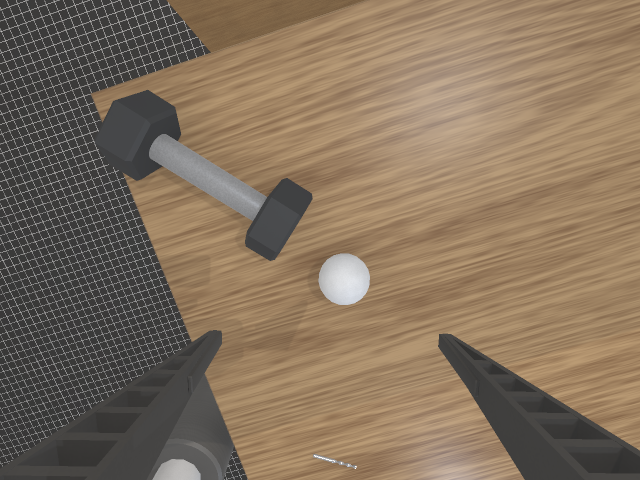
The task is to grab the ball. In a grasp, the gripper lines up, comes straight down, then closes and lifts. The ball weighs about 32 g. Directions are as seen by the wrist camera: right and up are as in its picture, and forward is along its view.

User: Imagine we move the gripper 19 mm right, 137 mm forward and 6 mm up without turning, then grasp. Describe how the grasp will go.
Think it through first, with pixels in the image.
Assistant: Open fingertips: (291, 283) and (402, 284)
Their height above the table: 41 mm
Way in: clear.
The fingers overlap it by 6 mm from their tips.
They meet a corner or a slope.
That's too steep for friction to hold.
Answer: It slips out of the fingers as they lift.
